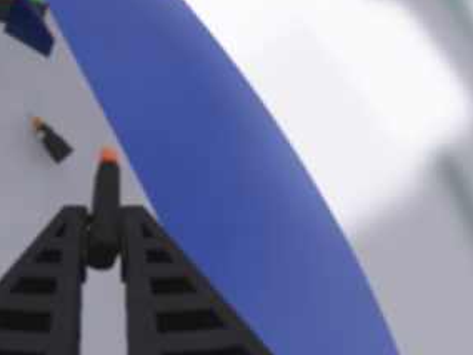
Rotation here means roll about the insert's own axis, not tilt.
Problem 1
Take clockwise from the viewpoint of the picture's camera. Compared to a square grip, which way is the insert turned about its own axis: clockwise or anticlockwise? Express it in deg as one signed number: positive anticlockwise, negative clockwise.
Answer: -13.8
